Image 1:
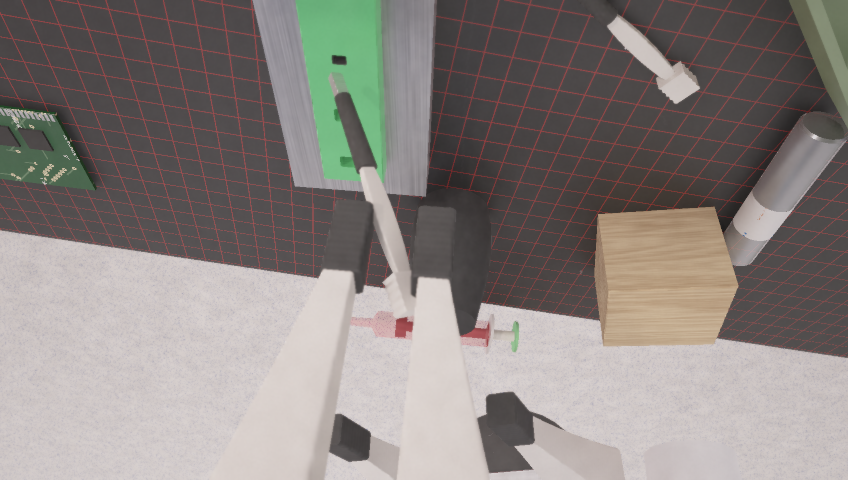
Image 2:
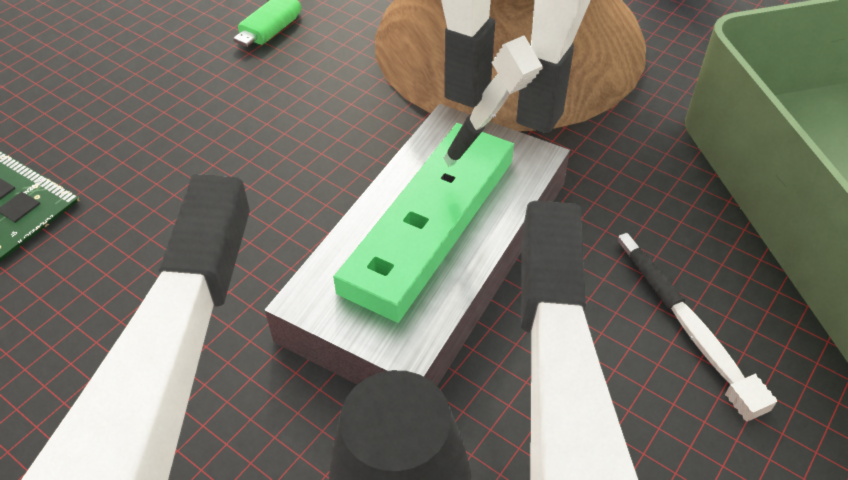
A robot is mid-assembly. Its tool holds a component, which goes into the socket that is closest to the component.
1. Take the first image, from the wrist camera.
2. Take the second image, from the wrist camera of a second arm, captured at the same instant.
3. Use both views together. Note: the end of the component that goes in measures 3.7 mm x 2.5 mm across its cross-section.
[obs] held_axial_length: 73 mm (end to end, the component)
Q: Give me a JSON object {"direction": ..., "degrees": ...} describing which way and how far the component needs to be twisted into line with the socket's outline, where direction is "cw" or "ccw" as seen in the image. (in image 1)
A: {"direction": "ccw", "degrees": 29}
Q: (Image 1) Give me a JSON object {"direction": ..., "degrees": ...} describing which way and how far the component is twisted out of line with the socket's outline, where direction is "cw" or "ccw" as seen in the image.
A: {"direction": "cw", "degrees": 29}
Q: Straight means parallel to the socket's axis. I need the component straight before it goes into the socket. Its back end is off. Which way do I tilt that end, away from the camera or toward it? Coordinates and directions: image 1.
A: Toward the camera.
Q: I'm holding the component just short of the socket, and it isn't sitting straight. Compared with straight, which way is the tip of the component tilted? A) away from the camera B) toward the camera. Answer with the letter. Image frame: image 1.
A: B
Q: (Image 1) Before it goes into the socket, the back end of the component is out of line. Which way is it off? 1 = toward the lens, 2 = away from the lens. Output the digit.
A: 2
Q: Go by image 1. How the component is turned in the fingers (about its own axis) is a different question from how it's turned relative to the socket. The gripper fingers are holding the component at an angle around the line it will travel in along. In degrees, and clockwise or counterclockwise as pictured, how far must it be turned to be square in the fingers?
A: 32 degrees, counterclockwise
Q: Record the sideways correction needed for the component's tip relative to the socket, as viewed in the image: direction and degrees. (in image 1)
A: Right, 28°
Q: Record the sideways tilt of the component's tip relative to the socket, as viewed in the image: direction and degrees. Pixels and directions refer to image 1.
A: Left, 28°
